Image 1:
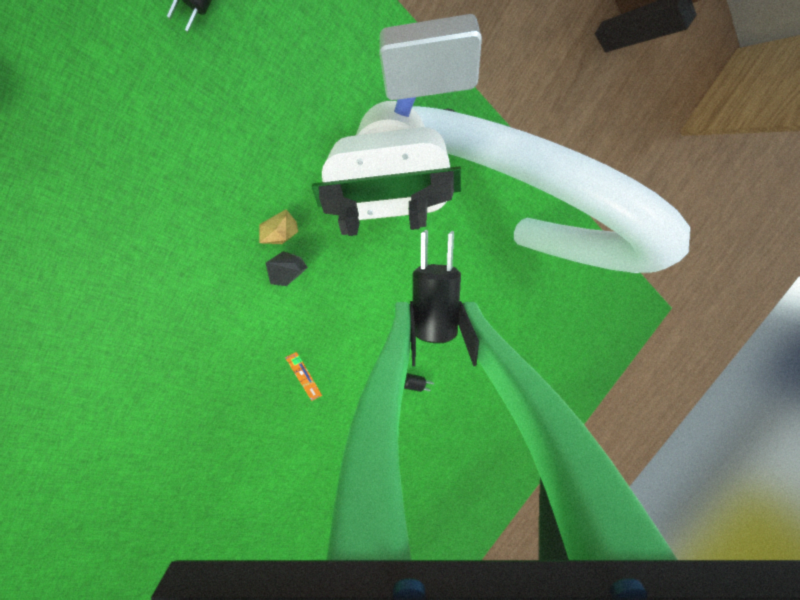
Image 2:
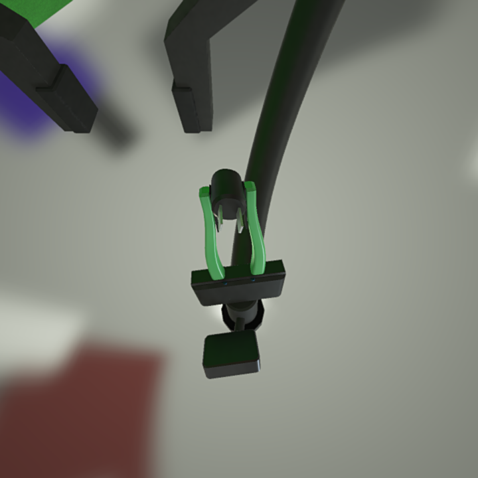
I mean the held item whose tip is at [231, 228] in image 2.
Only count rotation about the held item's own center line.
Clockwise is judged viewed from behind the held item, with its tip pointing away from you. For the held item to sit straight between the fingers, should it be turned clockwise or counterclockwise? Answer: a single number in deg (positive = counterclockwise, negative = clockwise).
-18
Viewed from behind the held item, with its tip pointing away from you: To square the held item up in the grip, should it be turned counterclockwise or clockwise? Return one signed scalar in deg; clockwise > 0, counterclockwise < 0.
18
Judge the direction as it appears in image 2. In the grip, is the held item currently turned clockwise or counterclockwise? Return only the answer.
Clockwise
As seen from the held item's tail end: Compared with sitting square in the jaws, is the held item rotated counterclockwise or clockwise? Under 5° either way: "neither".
Counterclockwise
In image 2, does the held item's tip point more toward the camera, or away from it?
Toward
